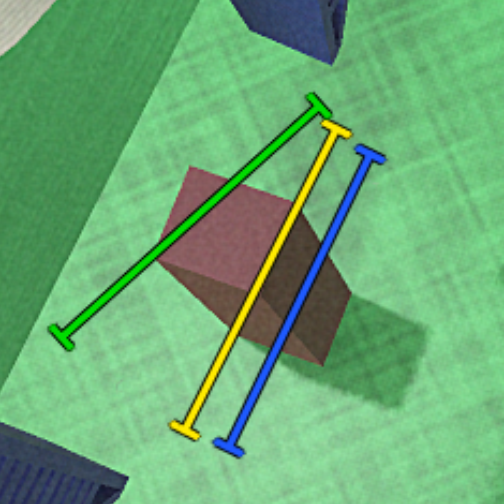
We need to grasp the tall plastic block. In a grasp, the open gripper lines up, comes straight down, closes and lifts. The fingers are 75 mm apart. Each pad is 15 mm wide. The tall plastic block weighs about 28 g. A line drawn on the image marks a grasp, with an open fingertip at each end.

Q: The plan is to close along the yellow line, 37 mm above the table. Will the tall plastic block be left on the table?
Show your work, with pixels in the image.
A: Open fingertips: (184, 430) and (336, 128)
Way in: clear.
The fingers overlap it by 34 mm from their tips.
Width at the pads: 21 mm
Once gripped, the pads press on it head-on.
Weight: about 28 g
Center of mass: (263, 277), 0 mm horizontally from the middle of where it's gripped
The pads can hold that.
Answer: No
